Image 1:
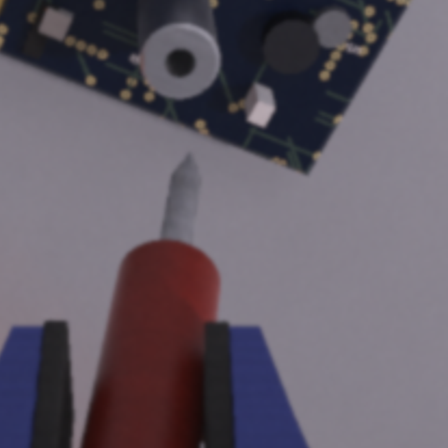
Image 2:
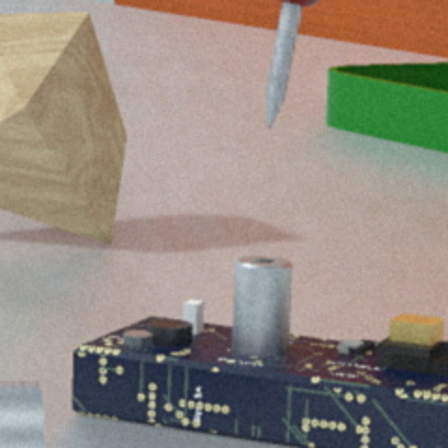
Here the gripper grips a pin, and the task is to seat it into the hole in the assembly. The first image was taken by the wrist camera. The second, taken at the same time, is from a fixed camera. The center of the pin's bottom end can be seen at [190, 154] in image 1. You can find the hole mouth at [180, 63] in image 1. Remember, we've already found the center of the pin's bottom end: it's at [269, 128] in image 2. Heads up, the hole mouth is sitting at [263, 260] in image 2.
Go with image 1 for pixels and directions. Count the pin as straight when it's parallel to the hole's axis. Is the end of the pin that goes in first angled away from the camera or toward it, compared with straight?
toward

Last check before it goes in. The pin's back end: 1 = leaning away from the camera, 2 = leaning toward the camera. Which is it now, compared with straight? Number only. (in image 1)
1

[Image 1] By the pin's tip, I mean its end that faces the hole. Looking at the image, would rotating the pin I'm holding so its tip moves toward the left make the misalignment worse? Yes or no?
No

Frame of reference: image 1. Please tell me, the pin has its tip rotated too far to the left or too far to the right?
Too far to the right.

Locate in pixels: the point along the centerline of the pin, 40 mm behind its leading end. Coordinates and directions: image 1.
[144, 425]

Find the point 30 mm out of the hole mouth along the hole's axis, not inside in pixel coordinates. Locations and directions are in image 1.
[196, 200]

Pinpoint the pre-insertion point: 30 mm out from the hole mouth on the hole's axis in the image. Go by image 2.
[271, 68]

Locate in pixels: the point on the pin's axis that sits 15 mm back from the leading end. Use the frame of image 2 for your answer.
[287, 31]

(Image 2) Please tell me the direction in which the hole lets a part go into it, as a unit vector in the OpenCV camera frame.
[-0.04, 0.96, 0.27]

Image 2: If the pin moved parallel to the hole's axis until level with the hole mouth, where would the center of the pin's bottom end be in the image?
[264, 260]

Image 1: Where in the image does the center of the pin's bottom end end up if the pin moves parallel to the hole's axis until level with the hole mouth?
[179, 63]
